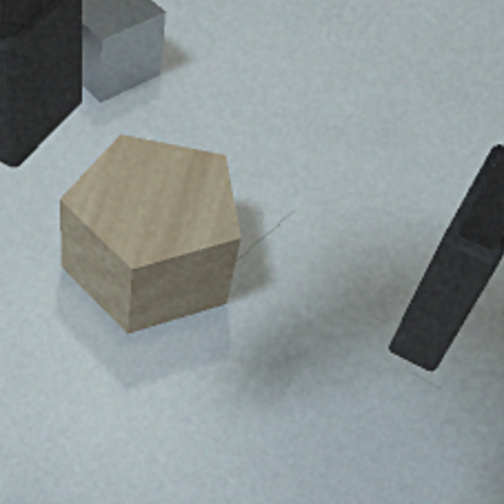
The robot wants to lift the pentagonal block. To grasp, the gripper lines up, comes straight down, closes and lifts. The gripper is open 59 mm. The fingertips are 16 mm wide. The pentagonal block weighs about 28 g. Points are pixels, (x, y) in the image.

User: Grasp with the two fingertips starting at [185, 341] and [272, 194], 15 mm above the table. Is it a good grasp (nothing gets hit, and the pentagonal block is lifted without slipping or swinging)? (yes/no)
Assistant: no
